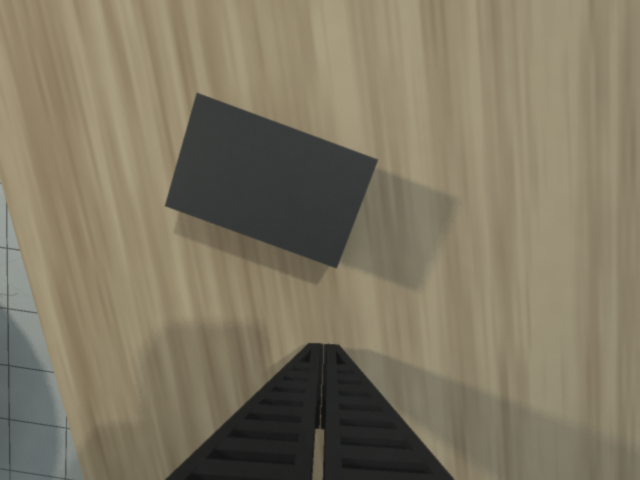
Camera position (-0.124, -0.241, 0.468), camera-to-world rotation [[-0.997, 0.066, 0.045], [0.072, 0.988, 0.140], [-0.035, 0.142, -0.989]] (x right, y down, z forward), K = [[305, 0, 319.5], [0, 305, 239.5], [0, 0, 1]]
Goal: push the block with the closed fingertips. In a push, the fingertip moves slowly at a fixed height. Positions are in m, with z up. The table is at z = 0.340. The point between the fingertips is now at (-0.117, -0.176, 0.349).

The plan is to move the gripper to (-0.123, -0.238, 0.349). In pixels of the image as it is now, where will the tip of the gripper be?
(327, 203)

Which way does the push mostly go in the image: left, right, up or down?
up

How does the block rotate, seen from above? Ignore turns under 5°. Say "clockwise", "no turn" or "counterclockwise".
counterclockwise

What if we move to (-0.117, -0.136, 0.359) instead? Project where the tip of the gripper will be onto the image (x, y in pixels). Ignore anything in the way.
(329, 459)

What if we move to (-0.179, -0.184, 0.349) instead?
(475, 330)

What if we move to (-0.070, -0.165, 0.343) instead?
(221, 376)
